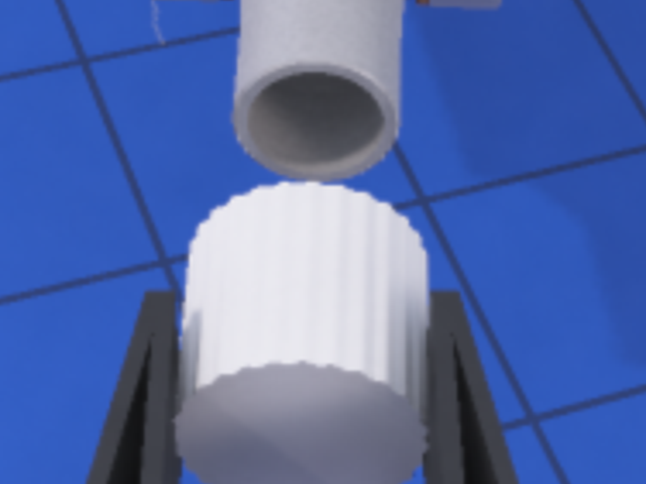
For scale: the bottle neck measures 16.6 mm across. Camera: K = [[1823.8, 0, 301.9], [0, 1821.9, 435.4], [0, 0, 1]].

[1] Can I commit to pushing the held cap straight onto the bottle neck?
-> Yes. It's lined up and straight, so slide it straight on.

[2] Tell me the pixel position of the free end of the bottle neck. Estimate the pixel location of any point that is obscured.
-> x=315, y=124

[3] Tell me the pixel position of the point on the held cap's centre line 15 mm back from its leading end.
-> x=302, y=393

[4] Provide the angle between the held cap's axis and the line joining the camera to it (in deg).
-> 48

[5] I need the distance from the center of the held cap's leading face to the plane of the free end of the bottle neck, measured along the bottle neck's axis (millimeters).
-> 19.0

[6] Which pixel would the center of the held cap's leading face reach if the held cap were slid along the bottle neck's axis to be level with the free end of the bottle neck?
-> x=315, y=123
